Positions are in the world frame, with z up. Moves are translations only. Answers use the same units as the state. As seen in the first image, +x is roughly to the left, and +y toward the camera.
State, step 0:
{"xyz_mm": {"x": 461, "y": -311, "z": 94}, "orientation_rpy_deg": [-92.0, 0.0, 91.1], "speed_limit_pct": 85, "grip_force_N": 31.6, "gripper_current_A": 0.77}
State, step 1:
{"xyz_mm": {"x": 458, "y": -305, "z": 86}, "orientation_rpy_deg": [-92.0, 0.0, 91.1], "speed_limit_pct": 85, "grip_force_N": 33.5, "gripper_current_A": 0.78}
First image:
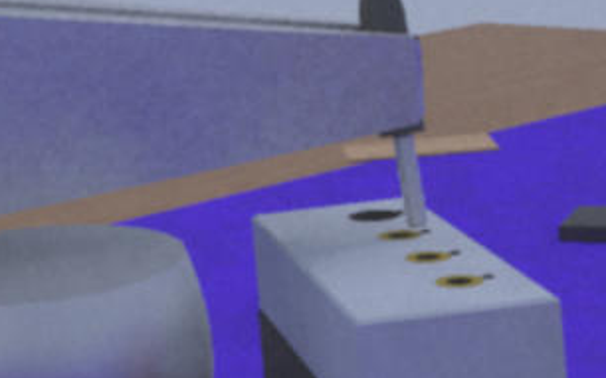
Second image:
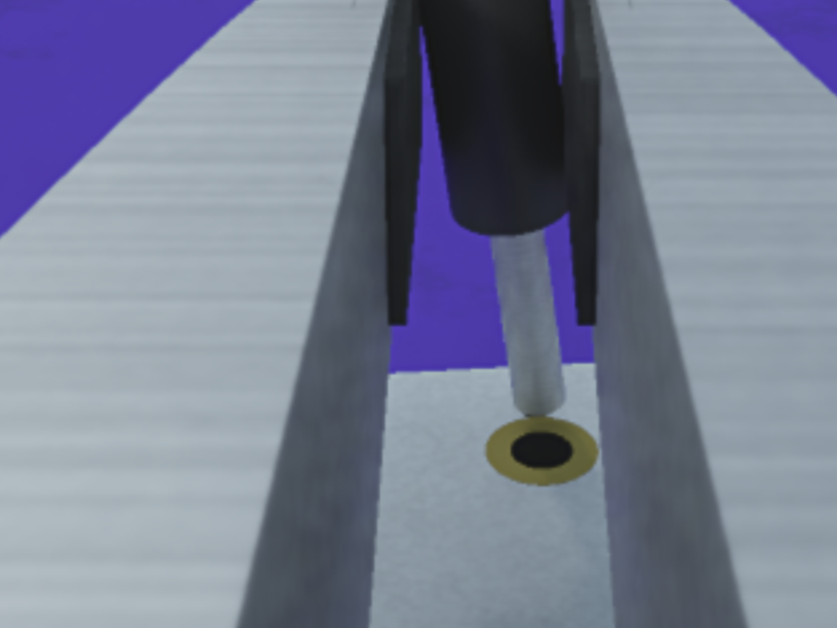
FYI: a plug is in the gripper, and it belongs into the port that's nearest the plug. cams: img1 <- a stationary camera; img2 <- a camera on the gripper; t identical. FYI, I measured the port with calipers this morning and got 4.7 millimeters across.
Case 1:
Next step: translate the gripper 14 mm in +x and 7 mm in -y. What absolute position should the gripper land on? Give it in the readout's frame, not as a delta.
{"x": 472, "y": -312, "z": 86}

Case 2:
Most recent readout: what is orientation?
[-92.0, 0.0, 91.1]
